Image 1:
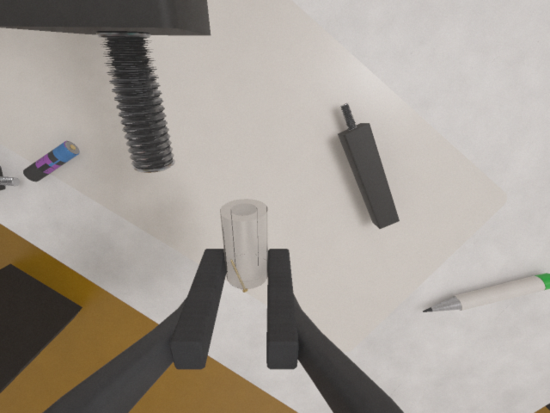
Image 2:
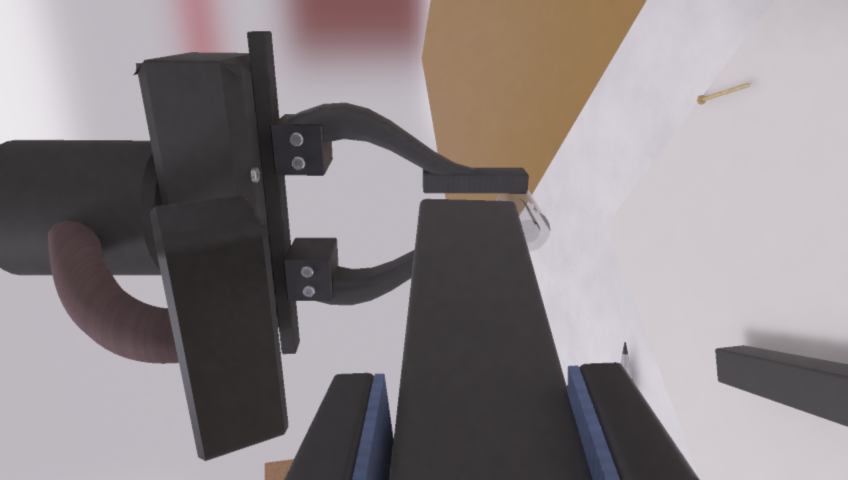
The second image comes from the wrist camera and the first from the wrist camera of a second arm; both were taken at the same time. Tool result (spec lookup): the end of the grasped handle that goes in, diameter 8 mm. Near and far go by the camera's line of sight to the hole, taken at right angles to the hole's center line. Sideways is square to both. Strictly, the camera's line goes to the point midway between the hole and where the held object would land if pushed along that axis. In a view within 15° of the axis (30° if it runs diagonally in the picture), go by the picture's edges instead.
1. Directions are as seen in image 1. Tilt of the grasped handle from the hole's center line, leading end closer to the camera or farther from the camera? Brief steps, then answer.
If it were straight, the grasped handle would be seen about 73° from end-on
It's seen about 70° from end-on
Its rear end leans 73 - 70 = 3° closer to the camera, so its leading end points farther from the camera
So: farther
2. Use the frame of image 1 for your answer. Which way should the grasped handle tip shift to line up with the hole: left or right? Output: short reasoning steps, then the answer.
Leading end at (154, 165), hole at (243, 209)
Gap along the axis ≈ 22.5 mm
Pushed straight in, it lands at (174, 256)
Its miss has a component of 73.5 px left
Scale that way ≈ 3.69 px/mm
Offset = 73.5 / 3.69 = 19.9 mm
So: right
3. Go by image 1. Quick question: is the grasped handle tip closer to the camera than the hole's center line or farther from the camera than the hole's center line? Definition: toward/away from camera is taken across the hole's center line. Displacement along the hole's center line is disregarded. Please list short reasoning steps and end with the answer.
Image 1: leading end at (154, 165), hole at (243, 209)
Image 2: leading end at (463, 213), hole at (527, 231)
Let g be the gap along the axis, d the offset away from image 1's camera, and s the offset to the right in image 1
s ≈ -19.9 mm
In image 1 it looks 9.6 mm out along the axis: 0.88 g + 0.46 d + 0.06 s = 9.6
In image 2 it looks -13.6 mm across the axis (right is positive): 0.96 d - 0.26 s = -13.6
Solving: g = 22.5 mm, d = -19.6 mm
So: closer
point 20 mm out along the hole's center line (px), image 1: (240, 146)
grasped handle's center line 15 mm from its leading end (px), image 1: (135, 82)
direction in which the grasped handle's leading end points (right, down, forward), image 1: [-0.01, 0.86, 0.51]
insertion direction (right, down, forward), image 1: [0.00, 0.89, 0.47]
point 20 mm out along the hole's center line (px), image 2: (540, 256)
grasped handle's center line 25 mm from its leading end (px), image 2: (466, 249)
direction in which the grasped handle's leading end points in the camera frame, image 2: [0.05, -0.40, 0.92]
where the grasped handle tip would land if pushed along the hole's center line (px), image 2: (458, 189)
